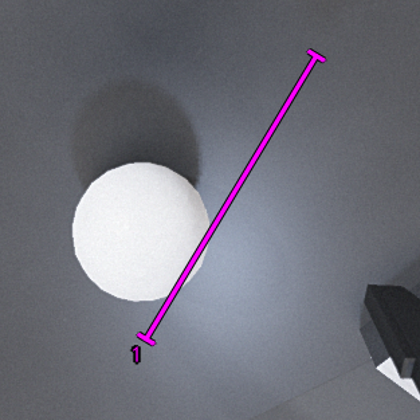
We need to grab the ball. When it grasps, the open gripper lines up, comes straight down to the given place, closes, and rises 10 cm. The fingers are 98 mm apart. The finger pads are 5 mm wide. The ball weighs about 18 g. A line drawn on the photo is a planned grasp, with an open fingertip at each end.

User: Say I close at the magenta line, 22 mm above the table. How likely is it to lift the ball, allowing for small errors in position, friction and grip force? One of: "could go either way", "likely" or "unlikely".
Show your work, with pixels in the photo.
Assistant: Open fingertips: (146, 339) and (316, 55)
Way in: clear.
The fingers overlap it by 10 mm from their tips.
They only catch its edge, so the first finger pushes it aside.
Answer: unlikely
